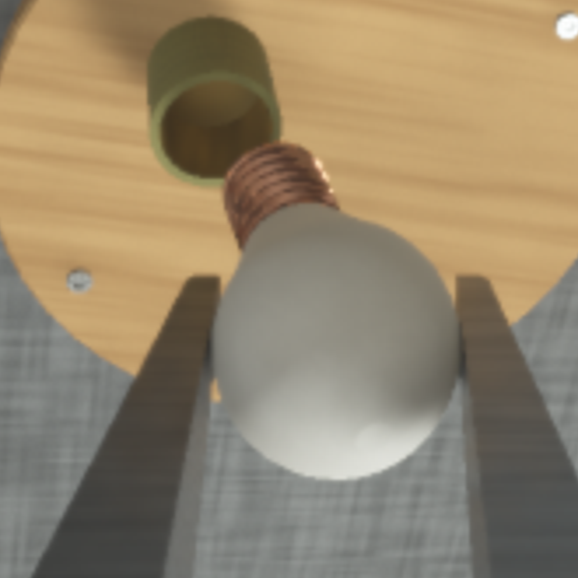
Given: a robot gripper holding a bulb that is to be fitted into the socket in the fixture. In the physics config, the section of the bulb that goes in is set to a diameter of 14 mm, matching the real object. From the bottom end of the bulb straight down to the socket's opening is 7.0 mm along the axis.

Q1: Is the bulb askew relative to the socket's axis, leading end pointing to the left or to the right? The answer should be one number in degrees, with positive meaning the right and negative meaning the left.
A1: -7
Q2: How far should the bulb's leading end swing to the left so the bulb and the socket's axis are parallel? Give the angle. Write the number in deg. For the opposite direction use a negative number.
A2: -7
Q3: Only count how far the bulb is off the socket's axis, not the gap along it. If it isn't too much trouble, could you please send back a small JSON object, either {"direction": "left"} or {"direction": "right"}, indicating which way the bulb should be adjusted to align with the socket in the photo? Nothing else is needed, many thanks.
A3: {"direction": "left"}
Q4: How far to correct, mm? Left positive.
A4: 6 mm
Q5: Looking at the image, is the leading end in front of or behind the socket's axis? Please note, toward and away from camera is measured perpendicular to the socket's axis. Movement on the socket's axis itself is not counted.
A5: behind
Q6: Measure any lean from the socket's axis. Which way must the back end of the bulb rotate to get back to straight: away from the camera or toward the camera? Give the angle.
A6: Toward the camera, 4°
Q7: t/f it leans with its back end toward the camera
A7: false
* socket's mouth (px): (216, 130)
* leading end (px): (271, 183)
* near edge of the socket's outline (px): (207, 81)
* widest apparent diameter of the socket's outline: 114 px
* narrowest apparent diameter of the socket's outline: 97 px
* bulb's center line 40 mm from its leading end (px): (361, 404)
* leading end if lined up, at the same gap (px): (220, 158)
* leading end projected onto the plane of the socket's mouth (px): (265, 155)
